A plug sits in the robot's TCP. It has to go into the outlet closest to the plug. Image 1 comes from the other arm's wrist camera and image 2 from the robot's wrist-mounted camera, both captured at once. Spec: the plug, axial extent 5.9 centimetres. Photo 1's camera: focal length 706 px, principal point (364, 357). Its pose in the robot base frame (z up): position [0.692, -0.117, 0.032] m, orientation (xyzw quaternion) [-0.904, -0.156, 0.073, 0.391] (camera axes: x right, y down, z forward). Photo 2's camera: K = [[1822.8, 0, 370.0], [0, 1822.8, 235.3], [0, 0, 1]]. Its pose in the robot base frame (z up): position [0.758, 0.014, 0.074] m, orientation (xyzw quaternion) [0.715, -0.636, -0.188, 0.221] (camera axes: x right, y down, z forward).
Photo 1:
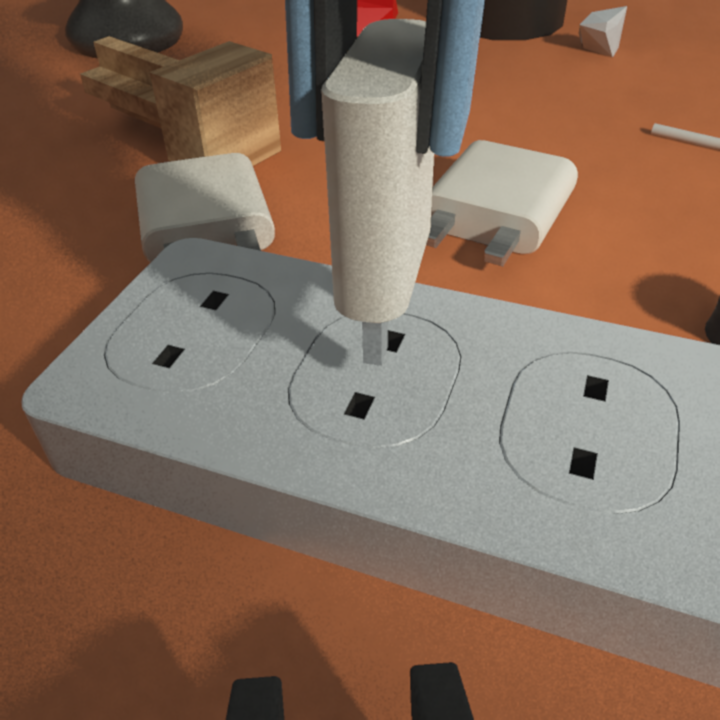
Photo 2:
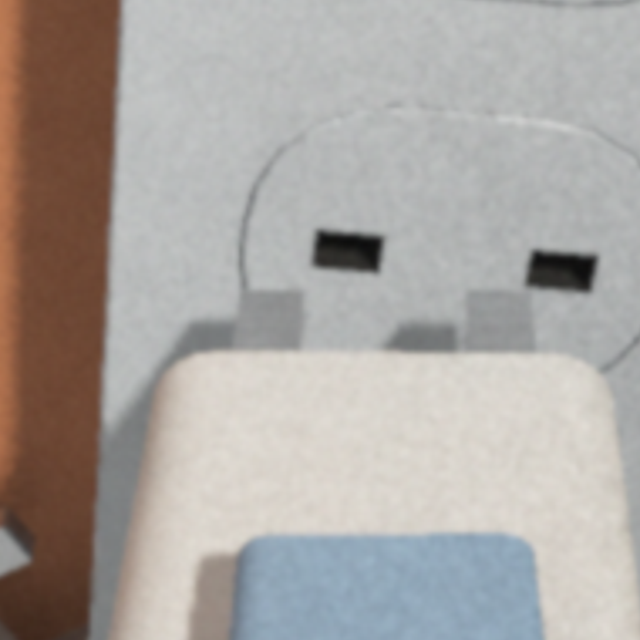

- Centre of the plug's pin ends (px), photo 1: (385, 325)
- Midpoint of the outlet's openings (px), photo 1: (376, 371)
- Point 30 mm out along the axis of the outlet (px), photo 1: (376, 262)
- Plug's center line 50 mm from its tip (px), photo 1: (385, 105)
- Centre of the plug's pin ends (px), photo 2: (385, 303)
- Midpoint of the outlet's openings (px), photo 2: (455, 261)
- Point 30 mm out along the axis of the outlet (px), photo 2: (472, 454)
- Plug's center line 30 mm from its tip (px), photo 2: (380, 516)
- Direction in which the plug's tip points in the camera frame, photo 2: [0.02, -0.57, 0.82]
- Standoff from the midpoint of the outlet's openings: 8 mm
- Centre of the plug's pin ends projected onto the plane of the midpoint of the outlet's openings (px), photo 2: (384, 258)
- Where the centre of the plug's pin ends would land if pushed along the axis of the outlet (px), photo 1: (385, 350)
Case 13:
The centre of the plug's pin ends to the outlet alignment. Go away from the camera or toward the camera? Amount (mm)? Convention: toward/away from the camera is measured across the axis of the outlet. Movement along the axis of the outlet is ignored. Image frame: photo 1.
Toward, 7 mm
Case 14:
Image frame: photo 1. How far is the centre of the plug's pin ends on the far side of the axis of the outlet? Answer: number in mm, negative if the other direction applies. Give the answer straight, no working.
+7
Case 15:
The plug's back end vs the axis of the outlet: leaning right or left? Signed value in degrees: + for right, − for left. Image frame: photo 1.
0
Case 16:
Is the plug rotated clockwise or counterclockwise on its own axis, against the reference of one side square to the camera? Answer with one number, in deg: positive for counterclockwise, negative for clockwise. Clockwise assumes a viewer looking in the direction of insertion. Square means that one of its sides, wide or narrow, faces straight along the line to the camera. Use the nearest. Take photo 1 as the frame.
-11
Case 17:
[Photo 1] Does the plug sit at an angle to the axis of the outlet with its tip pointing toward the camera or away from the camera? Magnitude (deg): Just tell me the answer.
Toward, 2 deg
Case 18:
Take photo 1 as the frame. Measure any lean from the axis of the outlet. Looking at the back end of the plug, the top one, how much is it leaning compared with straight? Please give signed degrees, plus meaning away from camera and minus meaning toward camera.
+2°
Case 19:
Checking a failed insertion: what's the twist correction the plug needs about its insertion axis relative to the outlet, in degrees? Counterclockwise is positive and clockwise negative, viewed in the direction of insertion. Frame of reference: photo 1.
-7°
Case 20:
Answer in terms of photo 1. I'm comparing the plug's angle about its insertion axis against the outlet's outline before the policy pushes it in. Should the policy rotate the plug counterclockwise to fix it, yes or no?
No.
